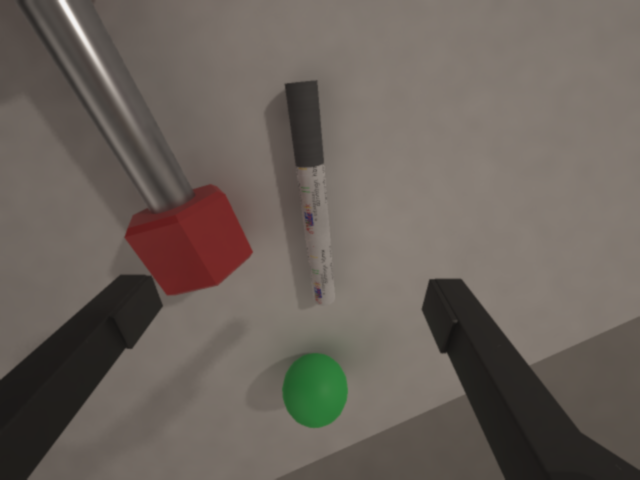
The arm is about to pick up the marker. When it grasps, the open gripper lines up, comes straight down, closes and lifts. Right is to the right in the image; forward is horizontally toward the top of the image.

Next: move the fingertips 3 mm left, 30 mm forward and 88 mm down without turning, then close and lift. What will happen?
It's held firmly, and lifts cleanly.

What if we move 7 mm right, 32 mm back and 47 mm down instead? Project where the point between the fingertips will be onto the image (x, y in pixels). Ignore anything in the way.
(316, 279)

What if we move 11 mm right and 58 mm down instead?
(324, 218)

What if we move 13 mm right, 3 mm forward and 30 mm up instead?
(332, 372)
